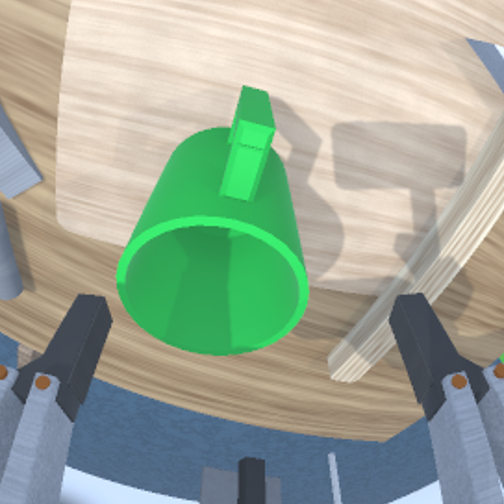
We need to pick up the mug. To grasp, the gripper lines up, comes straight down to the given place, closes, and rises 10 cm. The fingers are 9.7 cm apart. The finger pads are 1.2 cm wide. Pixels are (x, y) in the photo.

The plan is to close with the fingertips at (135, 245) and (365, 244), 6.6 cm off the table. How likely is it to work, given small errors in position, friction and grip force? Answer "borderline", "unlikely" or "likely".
borderline
